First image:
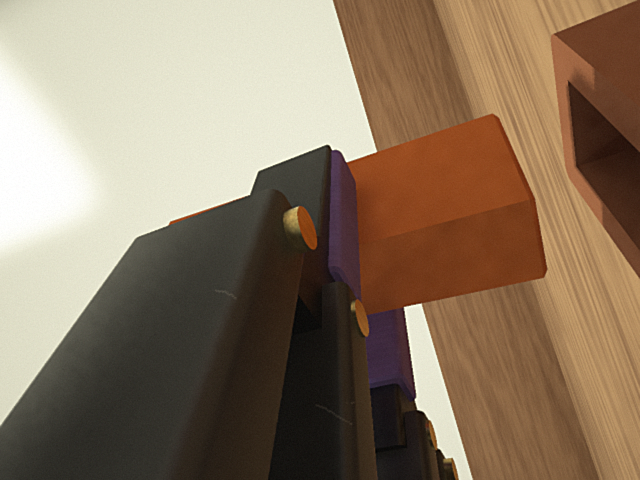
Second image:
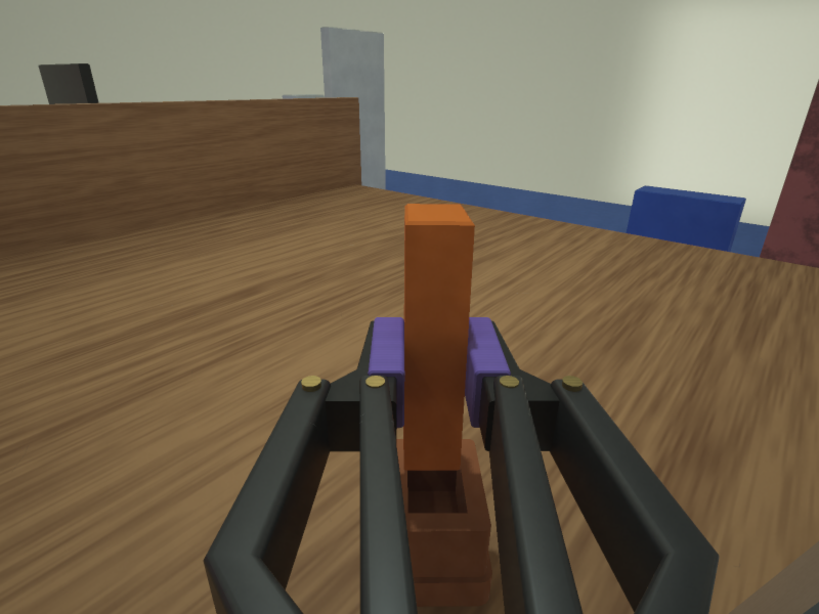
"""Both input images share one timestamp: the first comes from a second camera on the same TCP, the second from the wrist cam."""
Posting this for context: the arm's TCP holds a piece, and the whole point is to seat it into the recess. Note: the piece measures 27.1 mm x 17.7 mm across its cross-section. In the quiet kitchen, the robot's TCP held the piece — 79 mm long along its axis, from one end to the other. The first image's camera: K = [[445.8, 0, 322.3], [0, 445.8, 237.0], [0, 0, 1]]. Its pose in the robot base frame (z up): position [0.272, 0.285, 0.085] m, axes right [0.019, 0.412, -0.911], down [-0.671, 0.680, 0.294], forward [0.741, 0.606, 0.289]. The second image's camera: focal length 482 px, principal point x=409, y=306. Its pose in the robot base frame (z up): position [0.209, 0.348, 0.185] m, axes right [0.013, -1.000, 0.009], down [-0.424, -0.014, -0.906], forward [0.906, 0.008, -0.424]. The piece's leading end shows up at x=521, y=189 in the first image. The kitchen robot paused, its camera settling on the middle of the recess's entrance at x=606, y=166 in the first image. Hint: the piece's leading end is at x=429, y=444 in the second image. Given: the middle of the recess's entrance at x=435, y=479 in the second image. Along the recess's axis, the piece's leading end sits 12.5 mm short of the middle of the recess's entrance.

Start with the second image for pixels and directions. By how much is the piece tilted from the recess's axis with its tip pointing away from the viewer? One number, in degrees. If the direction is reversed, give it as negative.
-3
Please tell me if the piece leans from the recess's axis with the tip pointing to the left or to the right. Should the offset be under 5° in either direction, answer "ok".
ok
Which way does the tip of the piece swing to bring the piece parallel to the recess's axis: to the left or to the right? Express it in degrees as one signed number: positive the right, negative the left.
0
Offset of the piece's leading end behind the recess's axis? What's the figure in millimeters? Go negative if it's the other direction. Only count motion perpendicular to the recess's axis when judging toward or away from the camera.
3.3
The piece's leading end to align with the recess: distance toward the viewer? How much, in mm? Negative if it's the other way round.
3.3
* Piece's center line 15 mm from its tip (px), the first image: x=438, y=212
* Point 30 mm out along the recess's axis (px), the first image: x=425, y=222
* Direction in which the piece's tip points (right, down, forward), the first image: [0.91, -0.25, -0.33]
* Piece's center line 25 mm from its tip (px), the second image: x=431, y=380
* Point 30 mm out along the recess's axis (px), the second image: x=438, y=408
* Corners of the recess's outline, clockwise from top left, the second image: x=407, y=451, x=458, y=451, x=467, y=513, x=408, y=513
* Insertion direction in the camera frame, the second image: [-0.01, 0.91, 0.42]
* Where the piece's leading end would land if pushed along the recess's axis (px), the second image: x=428, y=472
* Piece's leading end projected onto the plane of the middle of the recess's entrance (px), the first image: x=597, y=165
